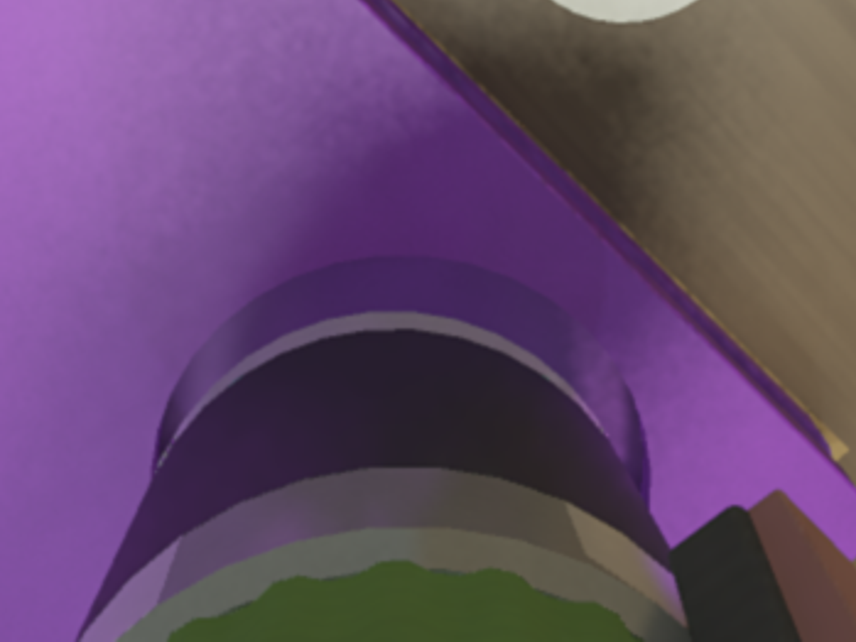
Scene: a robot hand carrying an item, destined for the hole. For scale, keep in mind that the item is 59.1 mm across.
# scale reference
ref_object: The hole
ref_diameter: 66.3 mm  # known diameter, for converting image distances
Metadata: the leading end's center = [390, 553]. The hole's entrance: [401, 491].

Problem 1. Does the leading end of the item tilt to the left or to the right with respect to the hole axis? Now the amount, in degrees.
Left, 1 deg
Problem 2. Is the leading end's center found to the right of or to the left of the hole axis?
Left
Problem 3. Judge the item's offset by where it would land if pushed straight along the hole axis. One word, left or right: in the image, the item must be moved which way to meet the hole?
right
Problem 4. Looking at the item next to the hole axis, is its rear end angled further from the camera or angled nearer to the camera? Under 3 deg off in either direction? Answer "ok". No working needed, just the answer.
Nearer
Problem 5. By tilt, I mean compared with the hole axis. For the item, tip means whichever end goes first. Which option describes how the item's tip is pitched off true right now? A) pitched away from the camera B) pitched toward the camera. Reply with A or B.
A
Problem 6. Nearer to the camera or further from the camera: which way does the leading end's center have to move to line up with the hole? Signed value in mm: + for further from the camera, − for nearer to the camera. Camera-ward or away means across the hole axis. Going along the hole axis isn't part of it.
1.7
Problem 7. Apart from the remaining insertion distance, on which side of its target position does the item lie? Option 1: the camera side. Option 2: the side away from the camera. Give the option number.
1
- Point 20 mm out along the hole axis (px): [401, 582]
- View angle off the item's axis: 22 deg
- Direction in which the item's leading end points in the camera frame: [-0.03, -0.03, 1.00]
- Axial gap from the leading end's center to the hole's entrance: 16.7 mm
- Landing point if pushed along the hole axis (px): [391, 479]
